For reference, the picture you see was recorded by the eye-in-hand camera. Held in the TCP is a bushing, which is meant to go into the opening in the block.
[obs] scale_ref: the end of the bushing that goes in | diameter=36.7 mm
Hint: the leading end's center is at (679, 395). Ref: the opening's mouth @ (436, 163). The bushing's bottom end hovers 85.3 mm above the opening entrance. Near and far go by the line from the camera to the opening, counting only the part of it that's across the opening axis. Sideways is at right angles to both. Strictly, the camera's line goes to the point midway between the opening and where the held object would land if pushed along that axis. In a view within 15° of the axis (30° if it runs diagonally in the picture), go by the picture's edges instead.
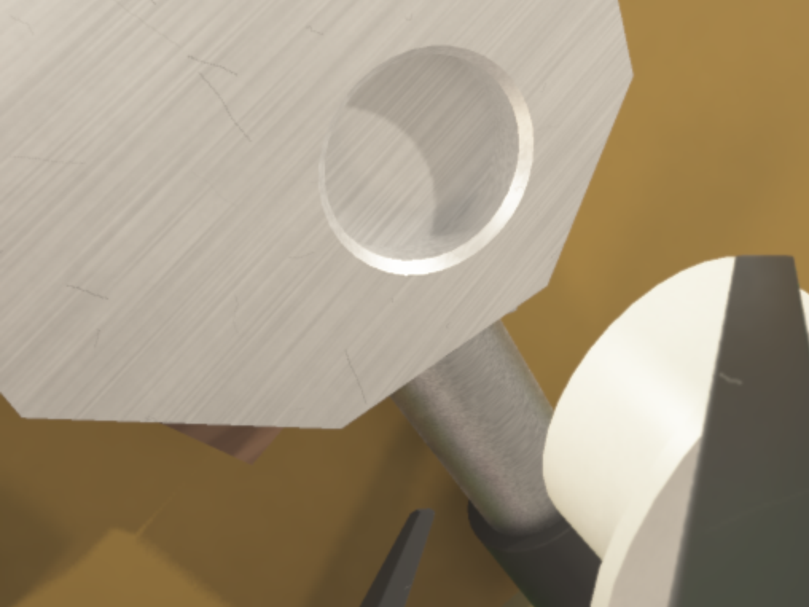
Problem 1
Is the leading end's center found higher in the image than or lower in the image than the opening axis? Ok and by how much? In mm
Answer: 13.0 mm lower

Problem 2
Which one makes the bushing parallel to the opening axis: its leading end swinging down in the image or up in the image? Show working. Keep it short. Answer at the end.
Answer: Leading end at (679, 395)
10 mm back along its center line: (736, 445)
If it were straight, that would be at (743, 432)
The difference has a component of 14.9 px down in the image
At about 9.18 px/mm, that's 14.9 / 9.18 = 1.6 mm
Its tail end leans asin(1.6 / 10) = 9° that way, so its leading end points up in the image
So: down

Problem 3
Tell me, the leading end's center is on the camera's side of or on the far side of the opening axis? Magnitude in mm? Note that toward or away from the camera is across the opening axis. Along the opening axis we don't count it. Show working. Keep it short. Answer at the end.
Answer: Leading end at (679, 395), opening at (436, 163)
Gap along the axis ≈ 85.3 mm
Pushed straight in, it lands at (322, 186)
Its miss has a component of 85.7 px towards the camera
Scale that way ≈ 5.01 px/mm
Offset = 85.7 / 5.01 = 17.1 mm
So: 17.1 mm to the camera's side
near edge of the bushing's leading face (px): (585, 356)
